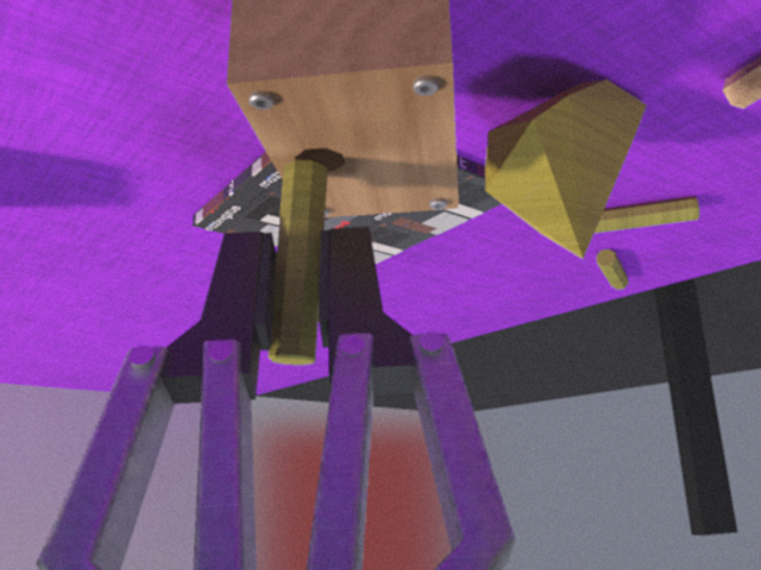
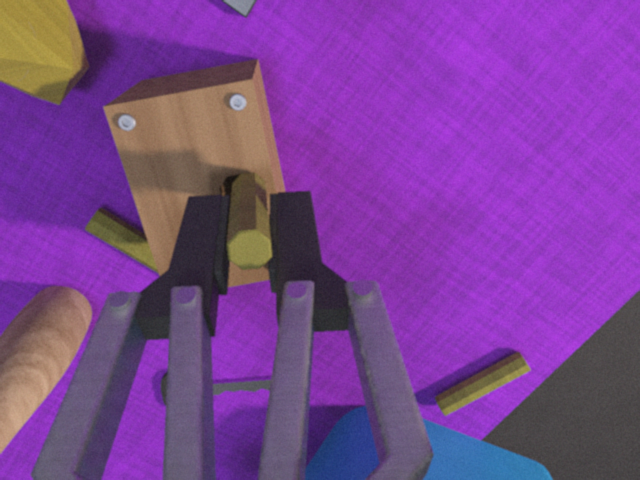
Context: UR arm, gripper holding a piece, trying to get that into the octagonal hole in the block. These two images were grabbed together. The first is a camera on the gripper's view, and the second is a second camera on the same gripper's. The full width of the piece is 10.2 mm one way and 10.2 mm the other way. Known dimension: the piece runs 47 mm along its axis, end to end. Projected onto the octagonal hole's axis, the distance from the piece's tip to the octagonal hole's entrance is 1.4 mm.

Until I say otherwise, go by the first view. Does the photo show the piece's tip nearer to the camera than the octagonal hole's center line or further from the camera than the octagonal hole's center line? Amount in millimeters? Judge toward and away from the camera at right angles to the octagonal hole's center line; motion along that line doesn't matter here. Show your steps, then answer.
The first view: tip at [306, 169], octagonal hole at [320, 160]
The second view: tip at [249, 188], octagonal hole at [239, 192]
Let g be the gap along the axis, d the offset away from the first view's camera, and s the offset to the right in the first view
s ≈ -3.4 mm
In the first view it looks 2.2 mm out along the axis: 0.88 g + 0.48 d + 0.01 s = 2.2
In the second view it looks -2.0 mm out along the axis: 0.35 g - 0.92 d + 0.16 s = -2.0
Solving: g = 1.4 mm, d = 2.1 mm
Answer: 2.1 mm further
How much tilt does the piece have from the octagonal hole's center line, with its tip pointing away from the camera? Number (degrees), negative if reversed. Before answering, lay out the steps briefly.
If it were straight, the piece would be seen about 62° from end-on
It's seen about 64° from end-on
Its rear end leans 64 - 62 = 2° further from the camera, so its tip points nearer to the camera
Answer: -2
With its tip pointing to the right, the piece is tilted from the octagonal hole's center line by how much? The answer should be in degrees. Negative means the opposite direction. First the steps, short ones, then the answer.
Tip at [306, 169]
30 mm back along its center line: [297, 286]
If it were straight, that would be at [303, 286]
The difference has a component of 6.2 px to the left
At about 4.39 px/mm, that's 6.2 / 4.39 = 1.4 mm
Its rear end leans asin(1.4 / 30) = 3° that way, so its tip points to the right
Answer: 3
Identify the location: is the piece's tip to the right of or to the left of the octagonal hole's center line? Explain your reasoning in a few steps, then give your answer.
Tip at [306, 169], octagonal hole at [320, 160]
Gap along the axis ≈ 1.4 mm
Pushed straight in, it lands at [306, 164]
Its miss has a component of 13.9 px to the left
Scale that way ≈ 4.14 px/mm
Offset = 13.9 / 4.14 = 3.4 mm
Answer: Left
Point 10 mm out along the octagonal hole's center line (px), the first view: [319, 198]
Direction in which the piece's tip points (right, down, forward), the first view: [0.03, -0.96, 0.29]
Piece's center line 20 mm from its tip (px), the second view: [249, 210]
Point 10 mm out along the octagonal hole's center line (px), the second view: [236, 203]
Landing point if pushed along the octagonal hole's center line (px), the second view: [249, 186]
